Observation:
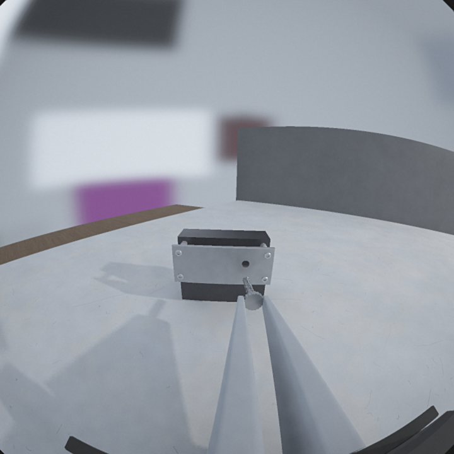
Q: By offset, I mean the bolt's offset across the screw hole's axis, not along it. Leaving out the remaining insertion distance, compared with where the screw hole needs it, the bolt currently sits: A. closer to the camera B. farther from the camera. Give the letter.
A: B
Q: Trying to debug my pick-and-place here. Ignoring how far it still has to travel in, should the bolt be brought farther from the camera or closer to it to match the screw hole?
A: Closer
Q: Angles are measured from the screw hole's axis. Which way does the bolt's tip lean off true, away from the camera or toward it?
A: Away
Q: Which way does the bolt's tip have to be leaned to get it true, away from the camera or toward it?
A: Toward
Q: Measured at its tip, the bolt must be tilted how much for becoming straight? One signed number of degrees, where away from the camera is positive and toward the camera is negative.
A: -4.1°
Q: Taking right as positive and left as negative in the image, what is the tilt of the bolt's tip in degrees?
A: -5.1°
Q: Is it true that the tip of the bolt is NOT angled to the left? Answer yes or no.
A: no
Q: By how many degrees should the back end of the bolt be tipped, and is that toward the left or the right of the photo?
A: 5.1°, toward the left.
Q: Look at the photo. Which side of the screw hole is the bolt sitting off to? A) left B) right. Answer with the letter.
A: A
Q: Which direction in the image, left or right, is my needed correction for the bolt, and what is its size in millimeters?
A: Right, 1.7 mm
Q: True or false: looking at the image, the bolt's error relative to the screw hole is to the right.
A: False
